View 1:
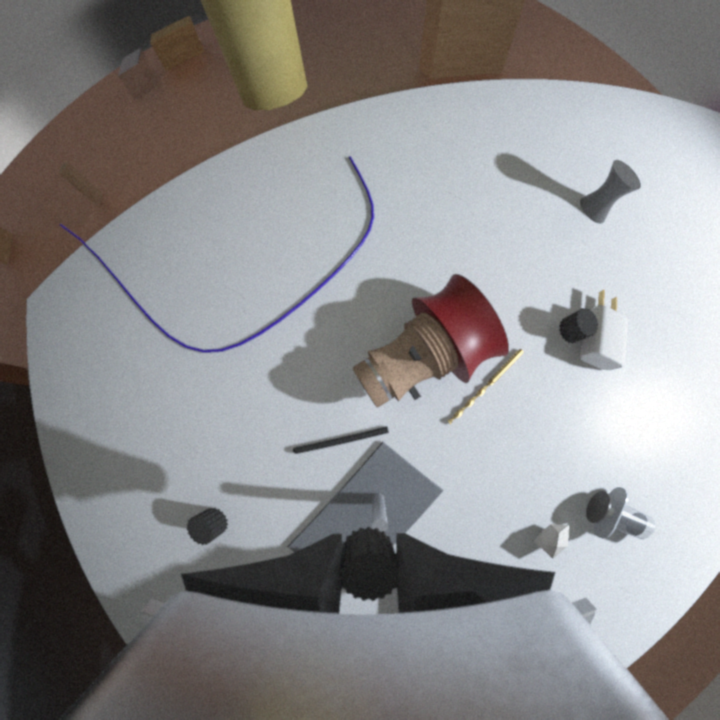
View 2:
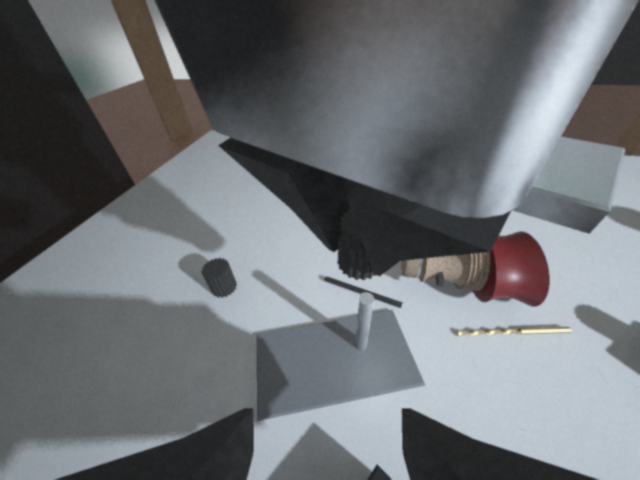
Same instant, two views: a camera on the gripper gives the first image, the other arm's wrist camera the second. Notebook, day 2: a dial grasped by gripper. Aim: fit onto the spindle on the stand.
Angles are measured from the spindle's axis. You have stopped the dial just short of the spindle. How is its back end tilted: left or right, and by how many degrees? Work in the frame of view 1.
Right, 2°

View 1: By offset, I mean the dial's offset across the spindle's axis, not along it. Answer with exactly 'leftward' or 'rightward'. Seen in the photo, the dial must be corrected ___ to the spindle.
rightward

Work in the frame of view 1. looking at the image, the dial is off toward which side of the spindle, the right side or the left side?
the left side

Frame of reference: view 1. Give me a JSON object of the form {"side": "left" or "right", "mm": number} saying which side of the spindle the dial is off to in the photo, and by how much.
{"side": "left", "mm": 4.9}

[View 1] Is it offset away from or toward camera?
Away

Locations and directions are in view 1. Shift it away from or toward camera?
Toward
